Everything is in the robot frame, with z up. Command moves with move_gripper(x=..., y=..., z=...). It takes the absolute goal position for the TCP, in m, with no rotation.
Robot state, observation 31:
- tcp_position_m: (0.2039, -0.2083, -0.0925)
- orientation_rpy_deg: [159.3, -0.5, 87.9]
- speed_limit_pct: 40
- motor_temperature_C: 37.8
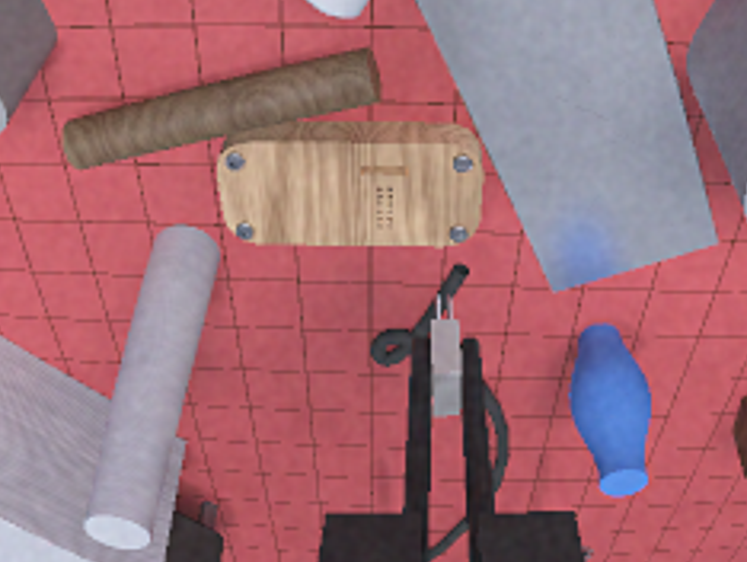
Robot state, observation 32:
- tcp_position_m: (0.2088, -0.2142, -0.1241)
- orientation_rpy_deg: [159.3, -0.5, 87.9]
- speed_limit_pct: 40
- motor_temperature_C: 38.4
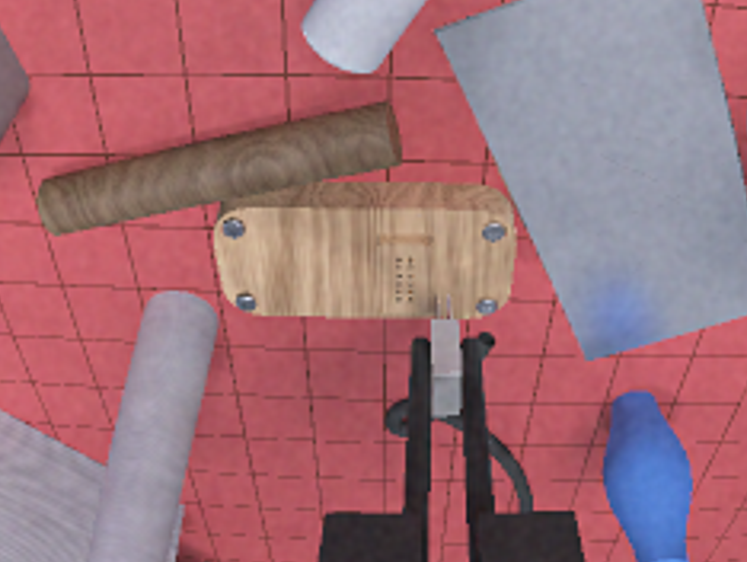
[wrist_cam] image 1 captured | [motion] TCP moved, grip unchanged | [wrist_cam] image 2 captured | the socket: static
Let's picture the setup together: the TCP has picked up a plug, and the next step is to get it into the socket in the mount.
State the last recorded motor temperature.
38.4 C
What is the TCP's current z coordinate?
-0.1241
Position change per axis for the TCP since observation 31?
(0.0049, -0.0059, -0.0316)
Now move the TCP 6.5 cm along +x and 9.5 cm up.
move_gripper(x=0.2738, y=-0.2142, z=-0.0291)
